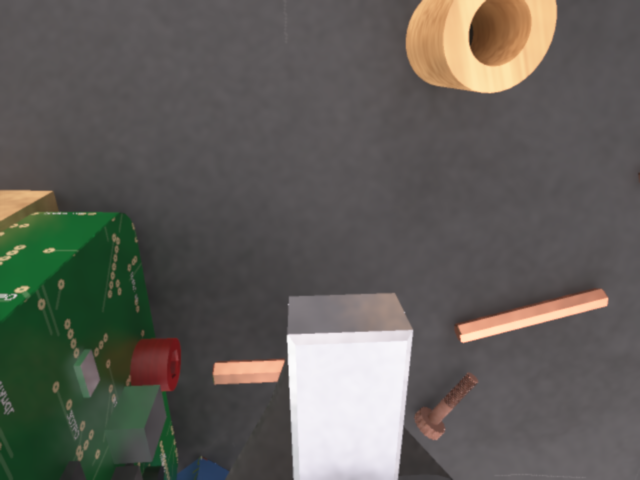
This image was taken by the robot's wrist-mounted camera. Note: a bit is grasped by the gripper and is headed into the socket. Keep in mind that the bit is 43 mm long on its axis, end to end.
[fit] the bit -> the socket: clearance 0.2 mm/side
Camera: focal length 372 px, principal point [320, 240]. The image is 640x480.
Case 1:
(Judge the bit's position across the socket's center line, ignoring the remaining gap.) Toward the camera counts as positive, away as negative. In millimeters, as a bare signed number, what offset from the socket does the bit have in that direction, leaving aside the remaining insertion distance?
-2.8

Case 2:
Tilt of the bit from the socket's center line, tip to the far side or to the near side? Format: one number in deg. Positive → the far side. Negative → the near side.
+3

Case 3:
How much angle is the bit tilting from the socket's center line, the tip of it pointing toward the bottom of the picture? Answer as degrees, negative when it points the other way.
0

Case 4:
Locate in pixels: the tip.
[214, 372]

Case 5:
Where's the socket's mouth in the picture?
[174, 363]

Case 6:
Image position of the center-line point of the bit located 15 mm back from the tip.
[275, 370]

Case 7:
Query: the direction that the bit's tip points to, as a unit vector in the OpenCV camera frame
[-1.00, 0.02, -0.05]

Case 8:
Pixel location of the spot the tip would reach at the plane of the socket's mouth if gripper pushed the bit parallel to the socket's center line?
[176, 374]
